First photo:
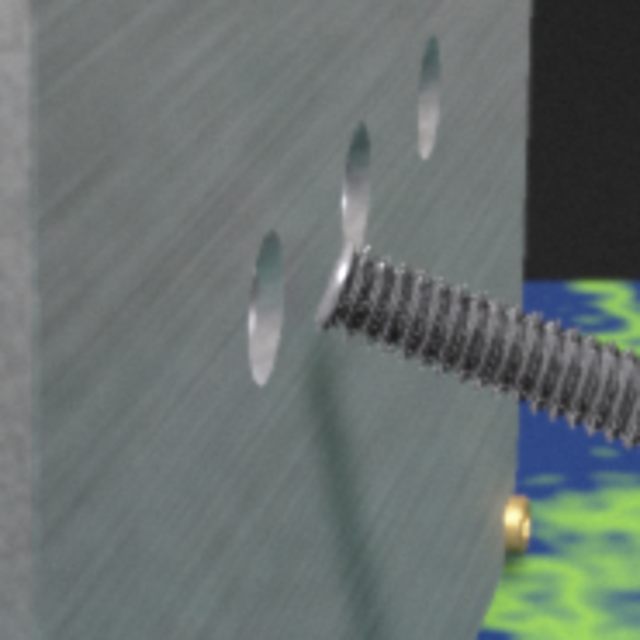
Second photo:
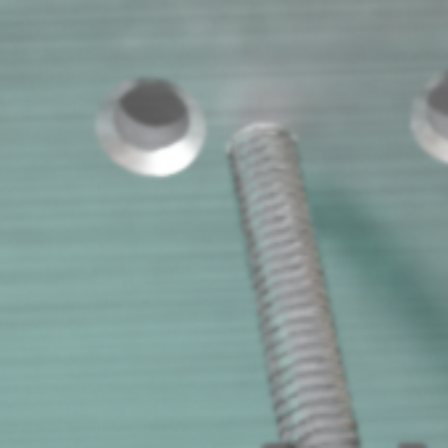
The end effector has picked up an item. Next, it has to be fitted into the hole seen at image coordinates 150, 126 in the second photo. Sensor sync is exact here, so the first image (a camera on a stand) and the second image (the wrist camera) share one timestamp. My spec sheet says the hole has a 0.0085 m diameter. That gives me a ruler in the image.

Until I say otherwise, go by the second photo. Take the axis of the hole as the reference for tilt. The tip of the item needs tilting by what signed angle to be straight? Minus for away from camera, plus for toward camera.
-19°
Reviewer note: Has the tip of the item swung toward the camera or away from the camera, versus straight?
The tip has swung 19° toward the camera.
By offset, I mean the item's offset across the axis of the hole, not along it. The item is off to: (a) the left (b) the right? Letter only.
b
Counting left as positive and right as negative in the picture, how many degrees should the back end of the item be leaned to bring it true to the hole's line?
10°
